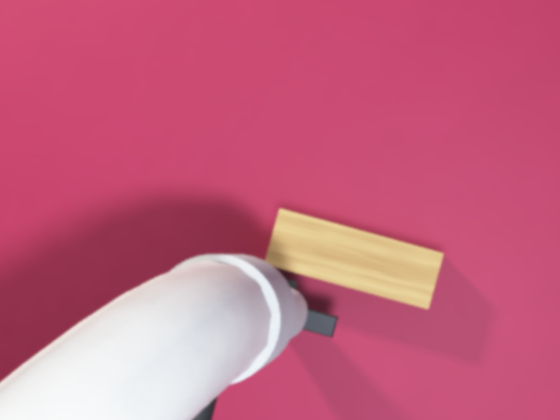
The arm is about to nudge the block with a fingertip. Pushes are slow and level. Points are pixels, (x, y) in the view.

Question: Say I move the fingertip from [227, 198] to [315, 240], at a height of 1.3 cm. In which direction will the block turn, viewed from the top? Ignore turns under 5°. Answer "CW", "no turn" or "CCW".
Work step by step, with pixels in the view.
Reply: In the view, it goes mostly right.
The center of mass is at [355, 258].
The push's line passes through the center of mass.
Pushing right, through the center of mass, slides it with almost no turn.
Answer: no turn
